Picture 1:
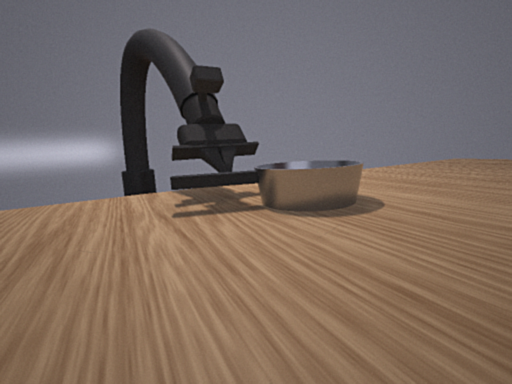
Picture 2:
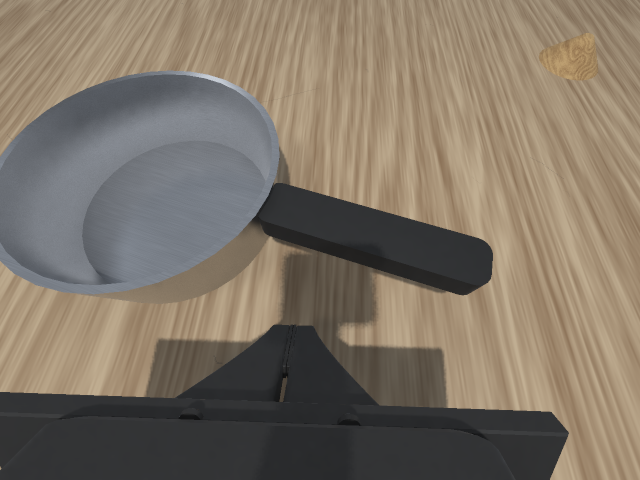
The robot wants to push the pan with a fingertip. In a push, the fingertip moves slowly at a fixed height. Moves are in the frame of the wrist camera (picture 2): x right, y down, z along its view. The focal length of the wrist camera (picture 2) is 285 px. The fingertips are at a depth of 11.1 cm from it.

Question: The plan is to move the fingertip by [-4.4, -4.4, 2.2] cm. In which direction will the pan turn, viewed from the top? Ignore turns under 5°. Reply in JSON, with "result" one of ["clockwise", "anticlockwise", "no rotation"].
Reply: {"result": "no rotation"}
